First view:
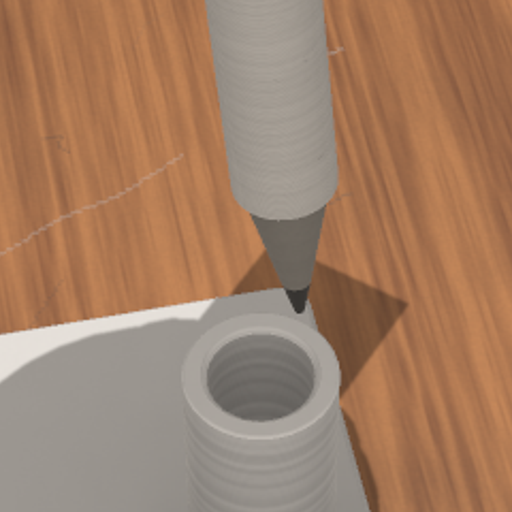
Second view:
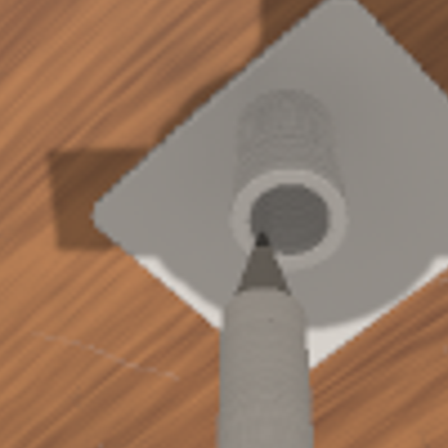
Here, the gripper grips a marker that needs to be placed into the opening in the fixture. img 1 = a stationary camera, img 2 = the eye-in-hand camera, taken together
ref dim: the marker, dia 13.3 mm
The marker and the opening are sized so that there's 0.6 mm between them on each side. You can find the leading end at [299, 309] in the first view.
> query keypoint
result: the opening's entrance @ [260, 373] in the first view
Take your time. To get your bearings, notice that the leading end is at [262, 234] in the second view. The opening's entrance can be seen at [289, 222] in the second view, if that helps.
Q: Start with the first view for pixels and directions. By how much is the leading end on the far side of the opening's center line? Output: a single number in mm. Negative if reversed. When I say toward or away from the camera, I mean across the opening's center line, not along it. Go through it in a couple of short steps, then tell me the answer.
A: The first view: leading end at [299, 309], opening at [260, 373]
The second view: leading end at [262, 234], opening at [289, 222]
Let g be the gap along the axis, d the offset away from the first view's camera, and s the offset to the right in the first view
s ≈ 5.1 mm
In the first view it looks 8.2 mm out along the axis: 0.6 g + 0.8 d - 0.01 s = 8.2
In the second view it looks -4.8 mm across the axis (right is positive): -0.88 d - 0.48 s = -4.8
Solving: g = 10.2 mm, d = 2.7 mm
Answer: 2.7

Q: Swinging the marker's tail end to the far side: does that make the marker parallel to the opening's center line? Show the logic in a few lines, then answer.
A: Leading end at [299, 309]
50 mm back along its center line: [267, 29]
If it were straight, that would be at [301, 40]
The difference has a component of 12.3 px to the far side
At about 6.24 px/mm, that's 12.3 / 6.24 = 2.0 mm
Its tail end leans asin(2.0 / 50) = 2° that way, so its leading end points to the near side
Answer: no

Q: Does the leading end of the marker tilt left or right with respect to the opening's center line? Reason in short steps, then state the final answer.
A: Leading end at [299, 309]
50 mm back along its center line: [267, 29]
If it were straight, that would be at [301, 40]
The difference has a component of 34.5 px left
At about 8.7 px/mm, that's 34.5 / 8.7 = 4.0 mm
Its tail end leans asin(4.0 / 50) = 5° that way, so its leading end points right
Answer: right
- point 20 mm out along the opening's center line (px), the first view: [259, 278]
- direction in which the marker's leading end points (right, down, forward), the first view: [0.05, 0.64, 0.77]
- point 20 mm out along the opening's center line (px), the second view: [292, 278]
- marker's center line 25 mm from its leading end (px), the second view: [263, 323]
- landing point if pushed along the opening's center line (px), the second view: [262, 207]
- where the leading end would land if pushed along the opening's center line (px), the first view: [299, 356]

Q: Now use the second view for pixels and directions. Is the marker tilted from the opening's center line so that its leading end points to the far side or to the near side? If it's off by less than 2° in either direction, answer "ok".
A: near side

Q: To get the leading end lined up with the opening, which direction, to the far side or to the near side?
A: far side
